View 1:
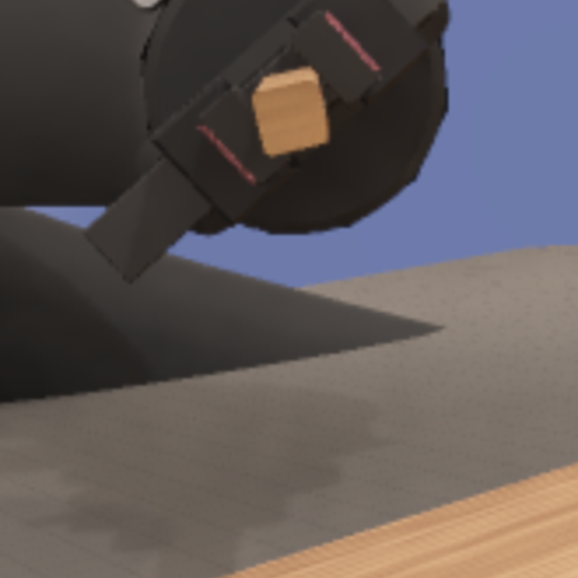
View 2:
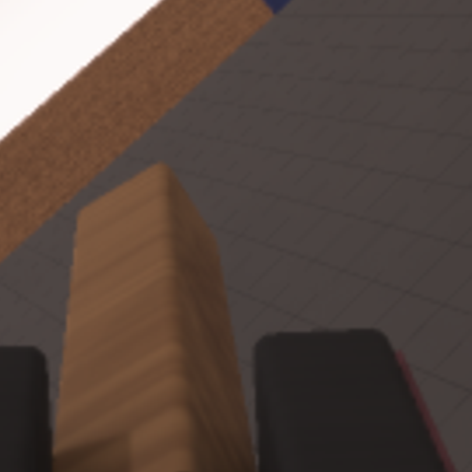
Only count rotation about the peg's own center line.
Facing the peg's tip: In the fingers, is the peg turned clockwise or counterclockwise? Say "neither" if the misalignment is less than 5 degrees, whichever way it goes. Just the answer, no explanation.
clockwise
